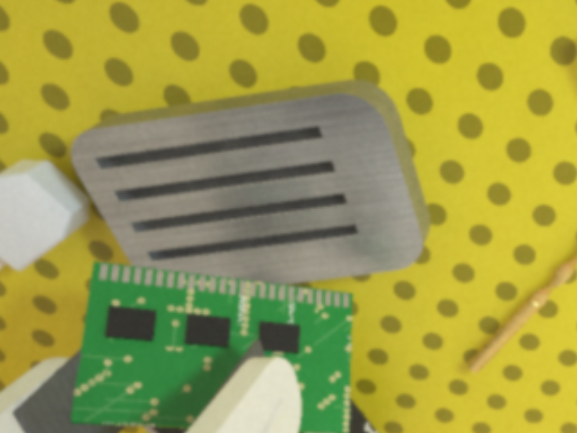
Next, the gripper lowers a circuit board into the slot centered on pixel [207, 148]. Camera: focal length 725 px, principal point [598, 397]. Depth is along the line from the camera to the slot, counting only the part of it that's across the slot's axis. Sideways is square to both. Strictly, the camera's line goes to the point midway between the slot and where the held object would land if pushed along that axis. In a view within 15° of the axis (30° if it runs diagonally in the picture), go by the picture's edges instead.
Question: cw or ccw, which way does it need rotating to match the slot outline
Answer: ccw

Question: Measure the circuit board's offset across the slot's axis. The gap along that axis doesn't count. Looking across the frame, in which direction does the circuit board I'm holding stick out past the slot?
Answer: To the right.

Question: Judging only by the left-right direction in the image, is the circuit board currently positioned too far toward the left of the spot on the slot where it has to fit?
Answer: No

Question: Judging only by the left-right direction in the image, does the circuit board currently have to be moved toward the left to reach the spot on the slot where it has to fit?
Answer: Yes

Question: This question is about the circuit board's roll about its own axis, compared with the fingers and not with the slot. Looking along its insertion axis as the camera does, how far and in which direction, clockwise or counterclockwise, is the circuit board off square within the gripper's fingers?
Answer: It's 26° clockwise off square in the fingers.

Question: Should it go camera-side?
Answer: Yes.

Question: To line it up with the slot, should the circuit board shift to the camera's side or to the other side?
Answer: the camera's side

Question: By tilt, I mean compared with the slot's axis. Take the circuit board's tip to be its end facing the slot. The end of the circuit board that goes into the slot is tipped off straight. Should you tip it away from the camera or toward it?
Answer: away

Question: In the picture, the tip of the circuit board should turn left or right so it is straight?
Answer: right
